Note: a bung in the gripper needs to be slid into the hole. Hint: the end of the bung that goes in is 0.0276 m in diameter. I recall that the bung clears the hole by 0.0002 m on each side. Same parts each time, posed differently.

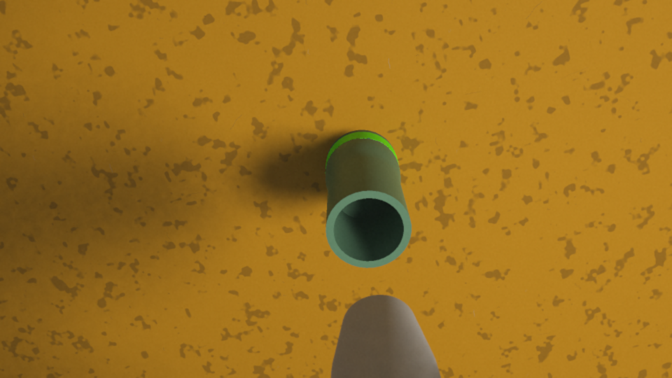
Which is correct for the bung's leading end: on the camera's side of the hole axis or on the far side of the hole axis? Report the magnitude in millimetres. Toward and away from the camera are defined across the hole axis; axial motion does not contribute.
0 mm
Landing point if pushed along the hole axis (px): (368, 230)
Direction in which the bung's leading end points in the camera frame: [0.00, -0.37, 0.93]
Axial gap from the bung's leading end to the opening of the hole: 64 mm

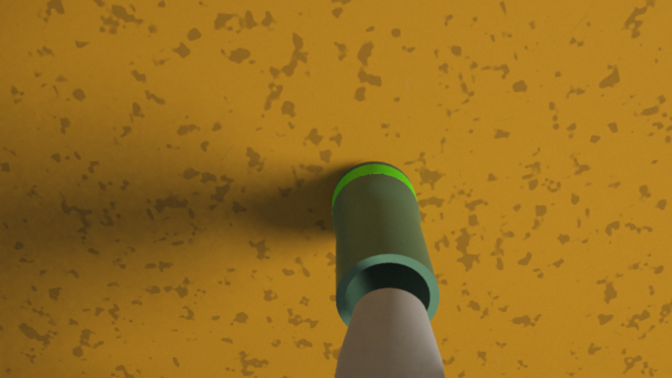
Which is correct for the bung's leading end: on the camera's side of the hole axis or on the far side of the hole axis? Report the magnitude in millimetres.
7 mm to the camera's side
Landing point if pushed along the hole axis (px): (384, 281)
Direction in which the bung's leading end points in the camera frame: [0.08, -0.46, 0.89]
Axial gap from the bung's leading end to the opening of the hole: 19 mm

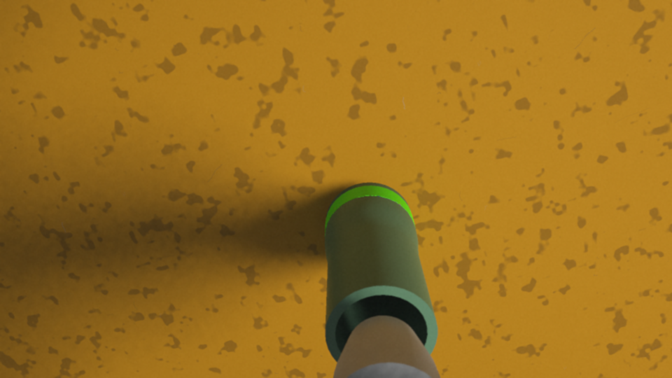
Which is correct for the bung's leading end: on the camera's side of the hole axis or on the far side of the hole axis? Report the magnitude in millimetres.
3 mm to the far side
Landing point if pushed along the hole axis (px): (382, 341)
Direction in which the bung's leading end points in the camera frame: [0.04, -0.13, 0.99]
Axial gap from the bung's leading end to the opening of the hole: 5 mm

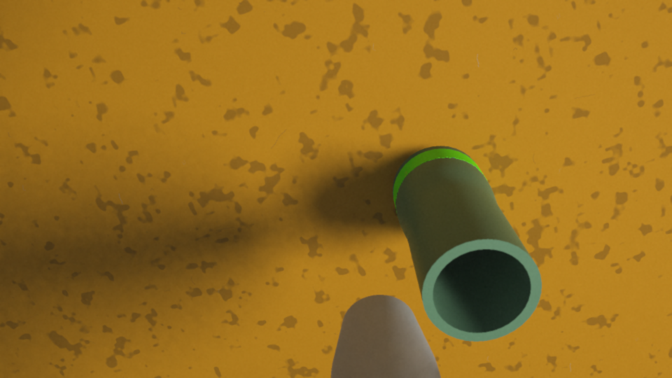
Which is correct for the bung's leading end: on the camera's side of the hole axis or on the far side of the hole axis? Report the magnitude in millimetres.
3 mm to the far side
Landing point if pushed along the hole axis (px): (379, 325)
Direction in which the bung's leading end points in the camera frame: [0.00, -0.37, 0.93]
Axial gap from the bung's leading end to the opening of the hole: 0 mm

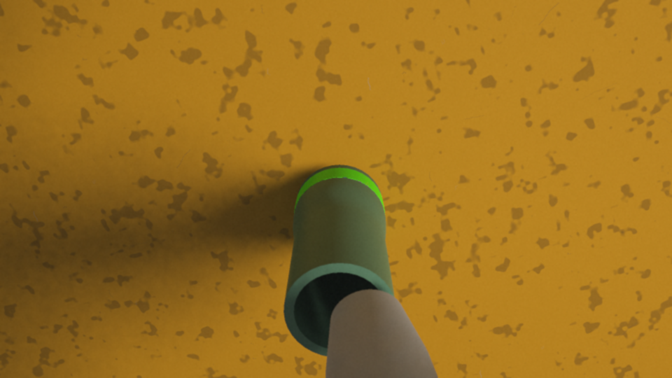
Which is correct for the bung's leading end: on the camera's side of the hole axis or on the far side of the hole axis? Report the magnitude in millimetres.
1 mm to the camera's side
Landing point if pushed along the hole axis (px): (366, 308)
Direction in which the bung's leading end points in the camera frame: [-0.09, -0.44, 0.89]
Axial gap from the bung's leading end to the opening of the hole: 6 mm
